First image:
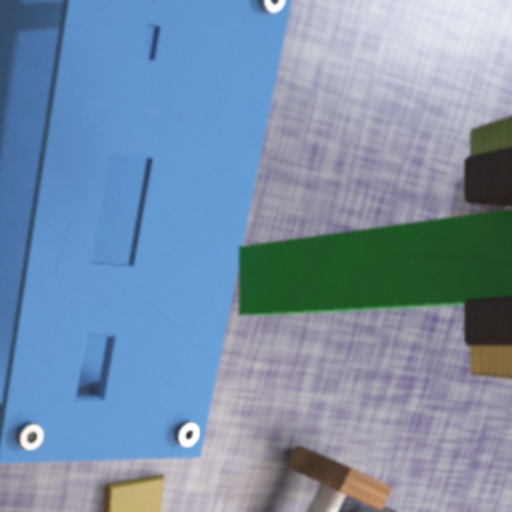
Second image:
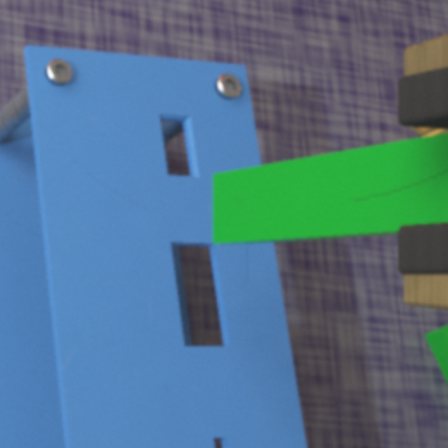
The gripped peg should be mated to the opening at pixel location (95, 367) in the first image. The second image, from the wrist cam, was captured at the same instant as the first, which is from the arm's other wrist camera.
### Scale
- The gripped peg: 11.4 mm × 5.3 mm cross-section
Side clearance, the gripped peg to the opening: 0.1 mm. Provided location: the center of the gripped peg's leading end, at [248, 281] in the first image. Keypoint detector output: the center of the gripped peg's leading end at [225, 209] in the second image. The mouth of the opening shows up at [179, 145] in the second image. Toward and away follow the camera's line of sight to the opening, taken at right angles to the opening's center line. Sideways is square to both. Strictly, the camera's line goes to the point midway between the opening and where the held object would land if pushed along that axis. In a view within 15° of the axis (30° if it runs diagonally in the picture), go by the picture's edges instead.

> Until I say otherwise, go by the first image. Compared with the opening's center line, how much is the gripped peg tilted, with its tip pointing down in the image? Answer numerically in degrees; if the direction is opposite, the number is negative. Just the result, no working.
+14
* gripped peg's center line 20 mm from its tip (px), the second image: [311, 199]

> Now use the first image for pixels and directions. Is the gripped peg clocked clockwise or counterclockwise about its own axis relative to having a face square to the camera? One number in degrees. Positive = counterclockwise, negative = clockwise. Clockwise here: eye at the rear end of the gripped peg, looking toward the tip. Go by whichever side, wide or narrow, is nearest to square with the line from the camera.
-6
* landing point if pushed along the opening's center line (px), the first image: [159, 258]

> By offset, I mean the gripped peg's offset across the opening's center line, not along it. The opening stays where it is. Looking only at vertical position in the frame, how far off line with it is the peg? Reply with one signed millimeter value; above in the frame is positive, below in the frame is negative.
+23.2 mm

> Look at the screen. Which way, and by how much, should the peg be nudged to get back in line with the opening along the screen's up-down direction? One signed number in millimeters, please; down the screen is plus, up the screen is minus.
+23.2 mm

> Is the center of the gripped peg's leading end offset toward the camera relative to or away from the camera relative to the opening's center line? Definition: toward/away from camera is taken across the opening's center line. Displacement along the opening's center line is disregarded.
away

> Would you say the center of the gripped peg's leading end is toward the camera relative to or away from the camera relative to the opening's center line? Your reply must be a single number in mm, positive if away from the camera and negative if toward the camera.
+5.2
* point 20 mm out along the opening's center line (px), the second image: [245, 102]
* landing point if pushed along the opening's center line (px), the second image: [145, 250]

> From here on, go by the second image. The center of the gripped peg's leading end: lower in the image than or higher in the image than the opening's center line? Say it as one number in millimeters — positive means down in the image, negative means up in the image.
+13.7

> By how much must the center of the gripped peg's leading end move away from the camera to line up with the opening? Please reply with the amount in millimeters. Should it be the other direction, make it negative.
+19.4

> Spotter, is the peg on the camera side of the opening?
Yes
